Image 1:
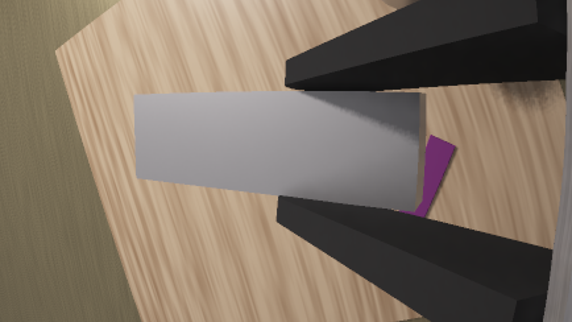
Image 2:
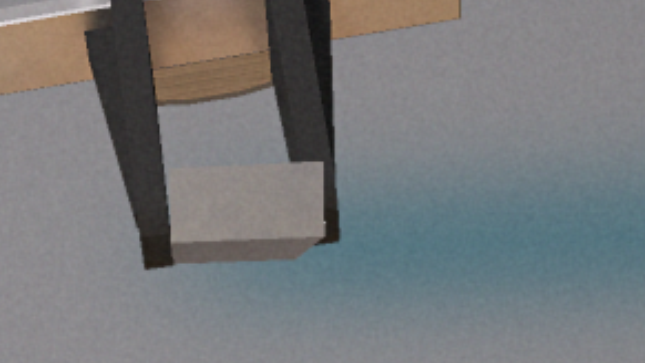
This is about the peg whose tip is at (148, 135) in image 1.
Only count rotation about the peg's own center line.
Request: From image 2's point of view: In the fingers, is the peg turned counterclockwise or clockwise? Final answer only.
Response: clockwise
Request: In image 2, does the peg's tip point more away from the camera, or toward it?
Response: toward
